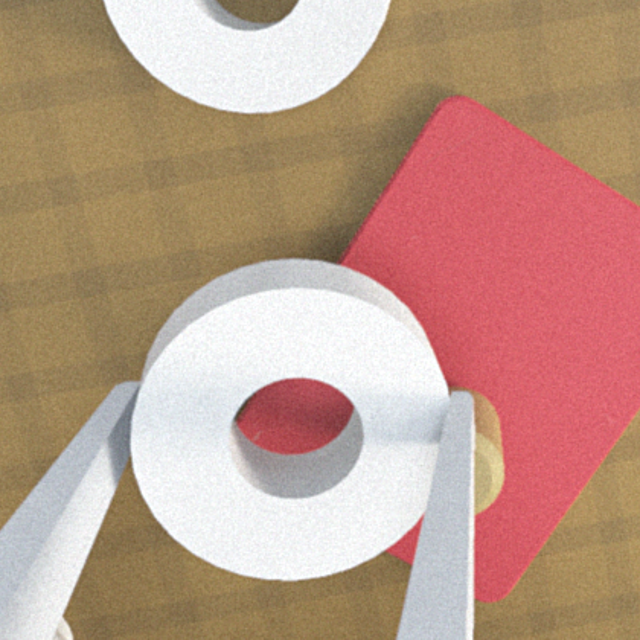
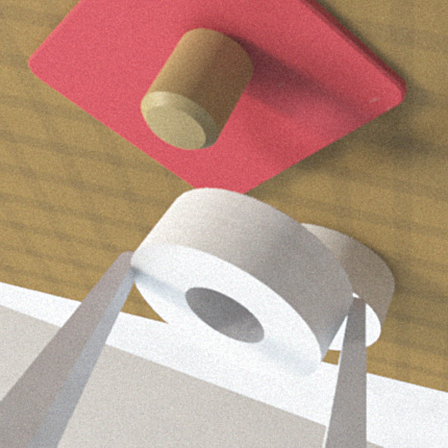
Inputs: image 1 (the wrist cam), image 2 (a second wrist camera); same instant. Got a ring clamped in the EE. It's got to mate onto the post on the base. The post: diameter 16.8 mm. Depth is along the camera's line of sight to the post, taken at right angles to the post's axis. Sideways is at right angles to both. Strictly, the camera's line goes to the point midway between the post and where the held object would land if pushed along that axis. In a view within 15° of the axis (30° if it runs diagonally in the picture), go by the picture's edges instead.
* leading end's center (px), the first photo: (293, 398)
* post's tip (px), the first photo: (454, 479)
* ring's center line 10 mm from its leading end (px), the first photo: (295, 424)
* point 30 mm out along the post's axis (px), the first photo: (454, 567)
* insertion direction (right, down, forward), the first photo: [-0.10, -0.28, 0.95]
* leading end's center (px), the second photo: (262, 259)
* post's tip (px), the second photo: (175, 128)
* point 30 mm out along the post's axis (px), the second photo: (107, 244)
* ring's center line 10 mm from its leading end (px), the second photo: (238, 295)
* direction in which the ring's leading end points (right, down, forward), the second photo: [0.38, -0.71, 0.59]
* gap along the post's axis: 12.1 mm
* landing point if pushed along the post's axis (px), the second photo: (281, 216)
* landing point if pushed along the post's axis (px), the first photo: (302, 371)
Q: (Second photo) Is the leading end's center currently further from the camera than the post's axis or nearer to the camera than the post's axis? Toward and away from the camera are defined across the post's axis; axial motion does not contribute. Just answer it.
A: further
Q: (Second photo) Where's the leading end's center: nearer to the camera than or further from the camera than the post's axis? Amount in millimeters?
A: 12.8 mm further
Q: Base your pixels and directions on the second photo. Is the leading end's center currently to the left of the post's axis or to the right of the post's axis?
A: right
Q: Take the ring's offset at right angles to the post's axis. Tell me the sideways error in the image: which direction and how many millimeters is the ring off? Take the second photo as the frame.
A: Right, 28.2 mm
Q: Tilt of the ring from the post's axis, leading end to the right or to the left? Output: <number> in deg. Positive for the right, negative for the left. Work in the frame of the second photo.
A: 8.2
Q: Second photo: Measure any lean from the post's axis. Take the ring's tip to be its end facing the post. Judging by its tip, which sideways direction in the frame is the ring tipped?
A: Right
